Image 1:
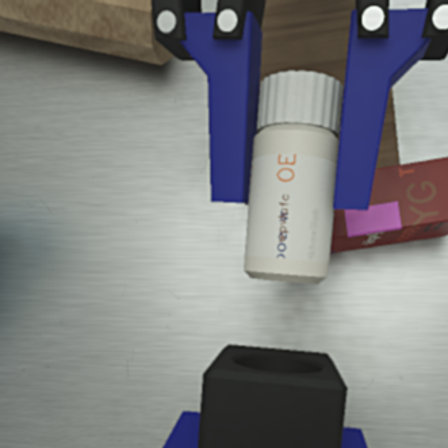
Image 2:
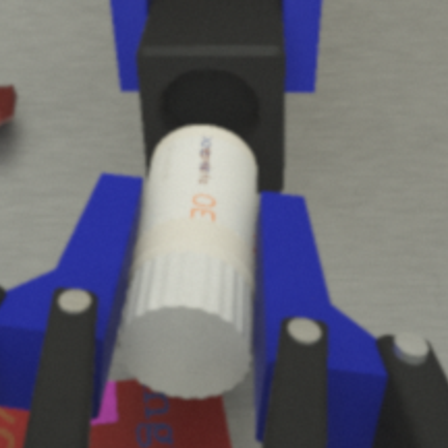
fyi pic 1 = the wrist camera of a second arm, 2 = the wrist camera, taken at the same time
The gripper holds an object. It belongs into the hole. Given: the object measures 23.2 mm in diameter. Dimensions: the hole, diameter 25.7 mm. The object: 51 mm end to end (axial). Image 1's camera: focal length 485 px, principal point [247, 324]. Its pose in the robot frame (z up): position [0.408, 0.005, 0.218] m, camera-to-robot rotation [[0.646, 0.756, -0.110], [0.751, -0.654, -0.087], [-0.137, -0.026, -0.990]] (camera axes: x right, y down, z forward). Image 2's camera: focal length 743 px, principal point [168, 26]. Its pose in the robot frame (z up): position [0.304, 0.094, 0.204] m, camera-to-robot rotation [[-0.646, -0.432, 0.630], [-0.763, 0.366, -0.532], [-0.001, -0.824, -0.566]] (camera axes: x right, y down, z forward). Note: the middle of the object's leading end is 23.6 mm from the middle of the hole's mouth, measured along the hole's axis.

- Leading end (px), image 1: [284, 280]
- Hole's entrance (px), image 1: [278, 362]
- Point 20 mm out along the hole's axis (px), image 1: [284, 293]
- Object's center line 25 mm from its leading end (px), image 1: [292, 189]
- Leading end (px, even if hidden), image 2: [204, 163]
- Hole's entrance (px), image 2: [209, 113]
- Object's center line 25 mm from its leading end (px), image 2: [196, 241]
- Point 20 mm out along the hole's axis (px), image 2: [204, 161]
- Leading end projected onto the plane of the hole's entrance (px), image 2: [210, 106]
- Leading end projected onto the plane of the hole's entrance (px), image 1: [277, 363]
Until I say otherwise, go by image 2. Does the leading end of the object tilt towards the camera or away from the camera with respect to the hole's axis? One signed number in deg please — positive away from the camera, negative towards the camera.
0
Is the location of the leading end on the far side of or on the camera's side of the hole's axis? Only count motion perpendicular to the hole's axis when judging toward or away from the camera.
Camera's side
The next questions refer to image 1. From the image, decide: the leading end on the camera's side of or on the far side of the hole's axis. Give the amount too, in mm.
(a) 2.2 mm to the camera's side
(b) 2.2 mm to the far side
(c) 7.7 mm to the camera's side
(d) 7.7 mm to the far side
a
